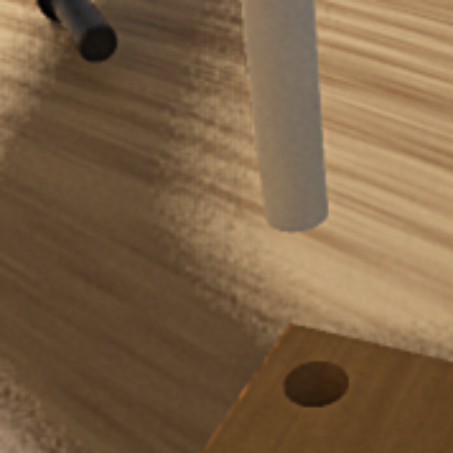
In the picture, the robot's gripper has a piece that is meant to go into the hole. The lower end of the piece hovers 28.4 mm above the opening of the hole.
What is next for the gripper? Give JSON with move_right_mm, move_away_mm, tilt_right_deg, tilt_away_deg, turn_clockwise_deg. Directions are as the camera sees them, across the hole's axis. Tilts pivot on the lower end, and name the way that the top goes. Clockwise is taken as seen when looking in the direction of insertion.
{"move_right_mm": 0.0, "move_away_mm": -0.2, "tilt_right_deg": 0, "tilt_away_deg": -1, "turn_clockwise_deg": 0}
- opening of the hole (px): (316, 383)
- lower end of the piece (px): (296, 214)
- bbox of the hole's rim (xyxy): [283, 361, 348, 407]
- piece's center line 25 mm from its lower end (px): (279, 20)
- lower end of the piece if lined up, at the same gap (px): (296, 215)
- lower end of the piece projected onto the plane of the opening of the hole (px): (316, 382)
